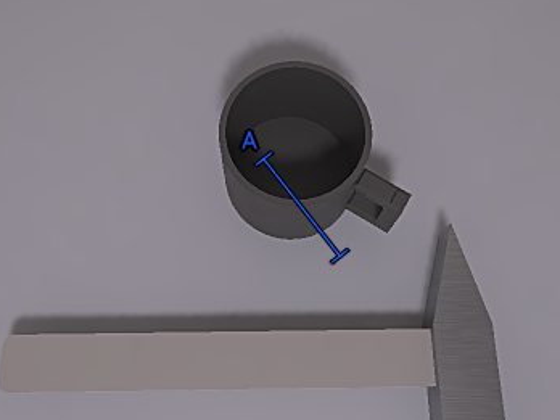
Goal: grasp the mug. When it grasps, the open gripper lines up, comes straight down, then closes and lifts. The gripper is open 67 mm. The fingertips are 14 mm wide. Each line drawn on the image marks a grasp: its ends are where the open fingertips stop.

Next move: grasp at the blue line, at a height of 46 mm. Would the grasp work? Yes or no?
Yes
